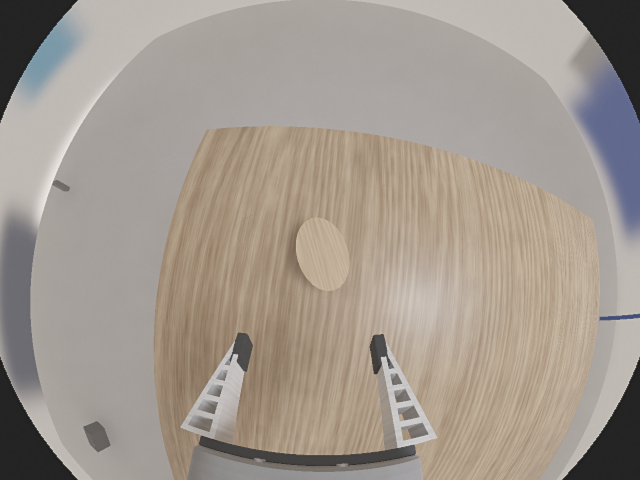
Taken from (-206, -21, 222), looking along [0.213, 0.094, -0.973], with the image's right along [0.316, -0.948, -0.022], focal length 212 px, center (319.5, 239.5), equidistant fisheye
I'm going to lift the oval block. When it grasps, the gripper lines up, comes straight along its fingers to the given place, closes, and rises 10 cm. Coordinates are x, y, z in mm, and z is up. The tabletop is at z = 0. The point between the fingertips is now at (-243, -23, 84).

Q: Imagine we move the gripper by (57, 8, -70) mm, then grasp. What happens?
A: It's held firmly, and lifts cleanly.

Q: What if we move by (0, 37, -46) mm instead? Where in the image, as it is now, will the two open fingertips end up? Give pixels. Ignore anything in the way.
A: (231, 312) and (319, 316)

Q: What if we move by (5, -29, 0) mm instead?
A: (292, 348) and (411, 342)
